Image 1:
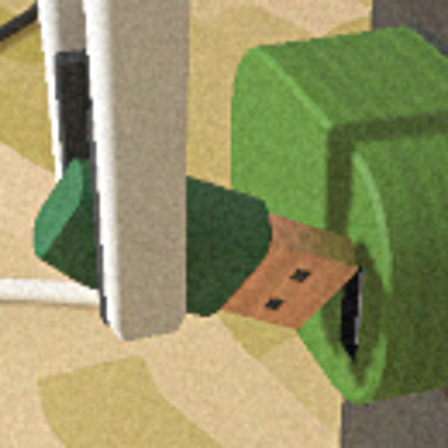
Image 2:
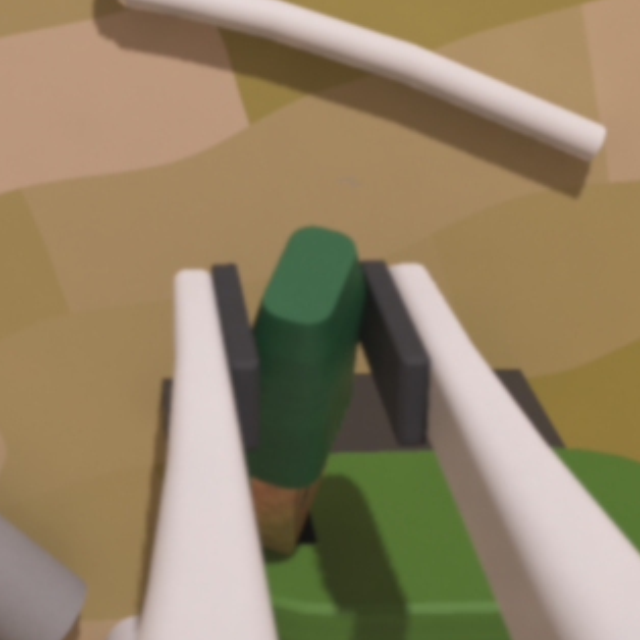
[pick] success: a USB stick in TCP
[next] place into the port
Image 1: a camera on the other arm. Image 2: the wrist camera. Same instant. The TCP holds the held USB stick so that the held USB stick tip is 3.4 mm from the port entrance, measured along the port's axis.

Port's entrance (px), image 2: (284, 514)
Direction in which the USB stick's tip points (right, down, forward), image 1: [0.85, 0.14, 0.50]
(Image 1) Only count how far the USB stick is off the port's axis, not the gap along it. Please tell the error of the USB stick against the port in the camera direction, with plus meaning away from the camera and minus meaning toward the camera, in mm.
-2.2 mm
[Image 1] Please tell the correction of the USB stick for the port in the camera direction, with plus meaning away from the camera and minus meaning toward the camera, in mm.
+2.2 mm
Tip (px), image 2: (288, 501)
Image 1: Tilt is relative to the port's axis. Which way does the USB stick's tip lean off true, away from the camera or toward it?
Away
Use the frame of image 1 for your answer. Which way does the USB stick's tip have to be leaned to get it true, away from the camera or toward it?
Toward
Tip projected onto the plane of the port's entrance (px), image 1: (353, 280)
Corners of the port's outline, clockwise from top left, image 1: (345, 247), (364, 270), (356, 366), (338, 342)
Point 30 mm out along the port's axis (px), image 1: (97, 355)
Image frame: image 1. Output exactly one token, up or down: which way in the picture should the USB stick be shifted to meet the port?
down
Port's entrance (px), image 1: (351, 307)
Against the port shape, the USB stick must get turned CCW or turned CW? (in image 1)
CCW
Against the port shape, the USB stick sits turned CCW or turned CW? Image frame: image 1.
CW
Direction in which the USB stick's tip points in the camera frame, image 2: [0.03, 0.68, 0.73]
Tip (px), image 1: (325, 285)
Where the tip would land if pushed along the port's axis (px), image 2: (287, 532)
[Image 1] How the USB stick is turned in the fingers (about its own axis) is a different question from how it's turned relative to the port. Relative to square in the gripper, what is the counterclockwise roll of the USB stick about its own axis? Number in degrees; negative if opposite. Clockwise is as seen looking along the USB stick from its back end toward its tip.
-23
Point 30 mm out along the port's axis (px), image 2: (288, 237)
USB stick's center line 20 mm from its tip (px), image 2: (300, 373)
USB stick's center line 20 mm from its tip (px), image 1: (171, 242)
